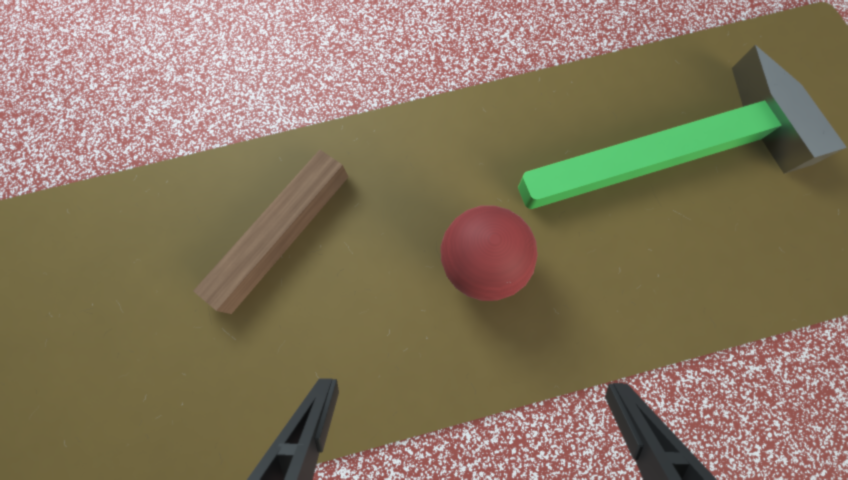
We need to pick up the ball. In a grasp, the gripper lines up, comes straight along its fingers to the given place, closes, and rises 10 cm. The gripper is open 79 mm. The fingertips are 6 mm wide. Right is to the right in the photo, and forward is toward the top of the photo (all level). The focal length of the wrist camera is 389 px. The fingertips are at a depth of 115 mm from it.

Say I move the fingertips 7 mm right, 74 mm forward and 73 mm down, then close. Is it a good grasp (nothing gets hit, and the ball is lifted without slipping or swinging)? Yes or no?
No
